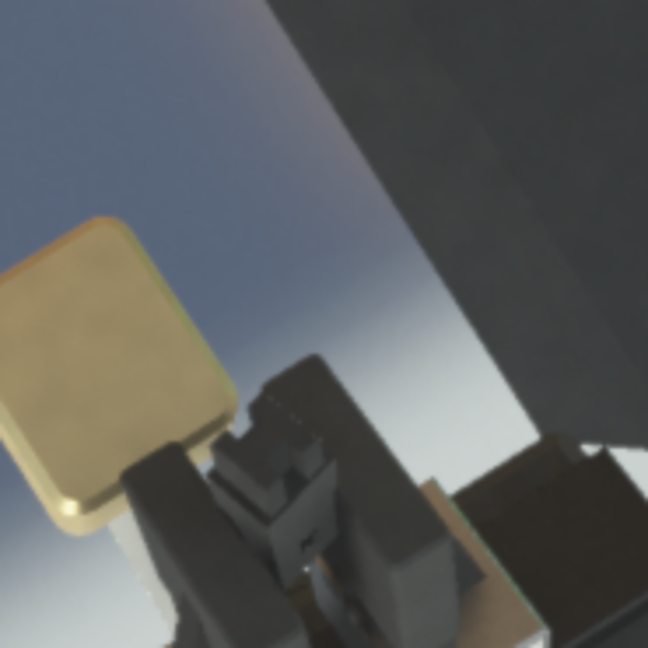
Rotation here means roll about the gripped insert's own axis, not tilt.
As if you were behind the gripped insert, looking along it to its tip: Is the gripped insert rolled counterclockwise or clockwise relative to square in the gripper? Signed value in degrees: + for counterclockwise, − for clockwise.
-14
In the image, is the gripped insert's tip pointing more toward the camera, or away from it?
Toward
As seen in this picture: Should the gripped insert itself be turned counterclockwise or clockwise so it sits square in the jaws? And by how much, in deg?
14° clockwise
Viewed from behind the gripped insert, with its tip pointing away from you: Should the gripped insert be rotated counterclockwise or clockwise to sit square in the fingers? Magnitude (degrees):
14° counterclockwise
